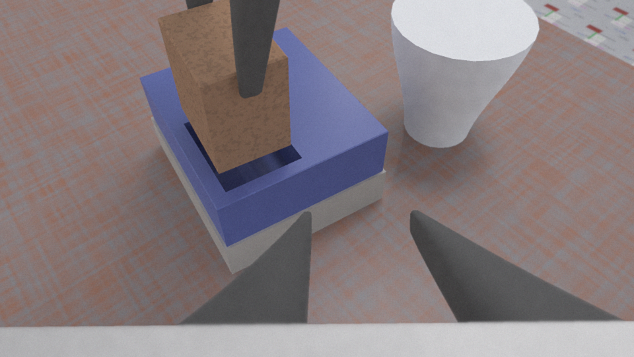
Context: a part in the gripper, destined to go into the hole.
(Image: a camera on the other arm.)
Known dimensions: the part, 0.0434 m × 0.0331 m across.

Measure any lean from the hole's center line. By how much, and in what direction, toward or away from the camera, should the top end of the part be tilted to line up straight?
2° away from the camera

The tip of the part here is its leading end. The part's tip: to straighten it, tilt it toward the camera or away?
Toward, by 2°.

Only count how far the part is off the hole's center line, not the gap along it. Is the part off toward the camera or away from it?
away

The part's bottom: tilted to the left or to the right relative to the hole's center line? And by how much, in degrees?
Left, 1 deg

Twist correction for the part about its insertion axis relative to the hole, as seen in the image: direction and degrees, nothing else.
counterclockwise 2°

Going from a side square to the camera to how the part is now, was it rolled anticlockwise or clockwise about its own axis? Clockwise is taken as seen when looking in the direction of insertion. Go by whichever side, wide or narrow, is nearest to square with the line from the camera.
Anticlockwise

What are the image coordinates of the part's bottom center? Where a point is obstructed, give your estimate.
(234, 126)

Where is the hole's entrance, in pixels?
(241, 140)

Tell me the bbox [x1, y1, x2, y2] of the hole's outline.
[183, 96, 302, 192]

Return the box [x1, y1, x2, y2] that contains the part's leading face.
[184, 87, 288, 173]

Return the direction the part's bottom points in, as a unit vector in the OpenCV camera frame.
[-0.02, 0.61, 0.80]

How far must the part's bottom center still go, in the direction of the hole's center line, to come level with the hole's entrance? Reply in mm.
4.0 mm

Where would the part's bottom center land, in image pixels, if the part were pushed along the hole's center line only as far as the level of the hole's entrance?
(236, 133)

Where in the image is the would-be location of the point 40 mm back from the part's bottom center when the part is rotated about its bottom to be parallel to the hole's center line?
(220, 51)
